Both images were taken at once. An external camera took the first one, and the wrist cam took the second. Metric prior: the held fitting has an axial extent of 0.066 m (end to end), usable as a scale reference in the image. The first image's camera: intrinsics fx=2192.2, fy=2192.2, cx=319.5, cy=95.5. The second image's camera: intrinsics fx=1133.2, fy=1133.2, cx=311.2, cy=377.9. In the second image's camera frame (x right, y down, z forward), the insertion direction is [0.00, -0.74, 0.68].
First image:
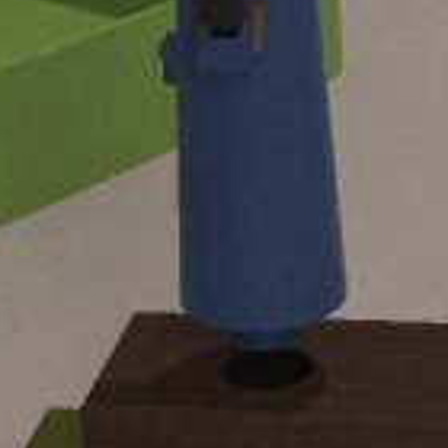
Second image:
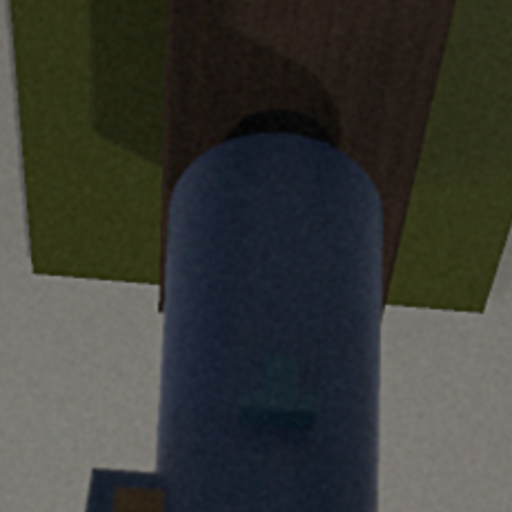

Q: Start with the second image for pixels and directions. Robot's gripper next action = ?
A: It's lined up and straight, so push it straight in.
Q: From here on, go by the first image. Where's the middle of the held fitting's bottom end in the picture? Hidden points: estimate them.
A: (266, 333)
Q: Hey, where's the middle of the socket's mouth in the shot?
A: (267, 366)
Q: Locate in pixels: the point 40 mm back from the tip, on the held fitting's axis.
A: (249, 39)
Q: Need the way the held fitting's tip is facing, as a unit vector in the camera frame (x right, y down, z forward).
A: [0.04, 0.94, 0.35]
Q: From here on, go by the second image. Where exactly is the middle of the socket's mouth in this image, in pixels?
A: (278, 158)
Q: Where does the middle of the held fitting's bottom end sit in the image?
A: (277, 186)
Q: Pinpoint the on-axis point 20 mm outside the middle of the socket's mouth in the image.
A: (274, 285)
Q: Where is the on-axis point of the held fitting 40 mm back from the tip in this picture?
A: (266, 497)
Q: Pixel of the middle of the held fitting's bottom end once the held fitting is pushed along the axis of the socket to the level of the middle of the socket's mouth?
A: (278, 158)
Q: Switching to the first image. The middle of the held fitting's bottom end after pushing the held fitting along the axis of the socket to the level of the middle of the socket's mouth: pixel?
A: (268, 367)
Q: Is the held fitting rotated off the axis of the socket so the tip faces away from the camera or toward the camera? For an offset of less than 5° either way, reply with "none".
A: none
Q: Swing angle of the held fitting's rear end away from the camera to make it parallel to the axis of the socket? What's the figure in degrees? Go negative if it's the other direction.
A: 0
